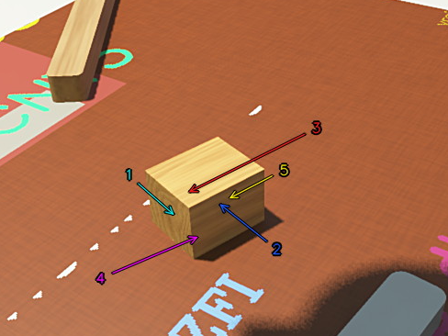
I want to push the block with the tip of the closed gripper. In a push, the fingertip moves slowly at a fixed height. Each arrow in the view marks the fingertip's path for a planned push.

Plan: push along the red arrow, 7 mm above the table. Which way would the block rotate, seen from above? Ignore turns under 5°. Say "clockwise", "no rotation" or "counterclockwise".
counterclockwise
